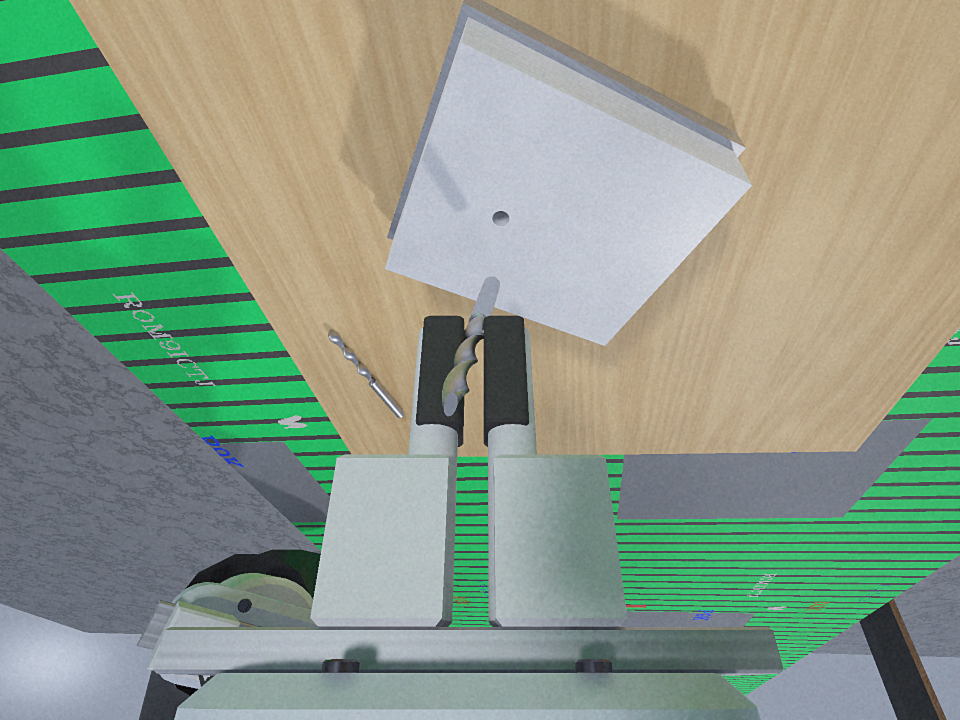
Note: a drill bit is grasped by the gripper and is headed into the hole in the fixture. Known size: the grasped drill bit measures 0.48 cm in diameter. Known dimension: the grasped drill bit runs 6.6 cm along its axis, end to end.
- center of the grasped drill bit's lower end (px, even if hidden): [491, 284]
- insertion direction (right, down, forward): [0.06, -0.76, 0.64]
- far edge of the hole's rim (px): [500, 226]
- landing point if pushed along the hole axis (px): [494, 248]
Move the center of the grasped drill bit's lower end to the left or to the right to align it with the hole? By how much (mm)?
right, 1.3 mm
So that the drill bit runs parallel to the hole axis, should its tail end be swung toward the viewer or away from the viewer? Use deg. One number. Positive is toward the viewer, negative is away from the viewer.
-23
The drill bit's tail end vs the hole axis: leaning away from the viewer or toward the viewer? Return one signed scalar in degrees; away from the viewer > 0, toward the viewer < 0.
-23
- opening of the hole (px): [500, 218]
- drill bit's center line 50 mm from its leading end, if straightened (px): [481, 434]
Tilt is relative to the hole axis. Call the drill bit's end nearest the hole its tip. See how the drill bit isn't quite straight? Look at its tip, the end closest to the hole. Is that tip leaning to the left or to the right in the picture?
Right
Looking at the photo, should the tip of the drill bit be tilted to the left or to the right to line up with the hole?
To the left.
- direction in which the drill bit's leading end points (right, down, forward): [0.12, -0.45, 0.89]
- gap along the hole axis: 16.4 mm
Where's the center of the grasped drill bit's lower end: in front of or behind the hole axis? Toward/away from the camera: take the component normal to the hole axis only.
behind
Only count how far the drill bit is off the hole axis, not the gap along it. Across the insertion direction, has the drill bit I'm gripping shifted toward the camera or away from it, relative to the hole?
It has shifted away from the camera.
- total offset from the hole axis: 10.6 mm
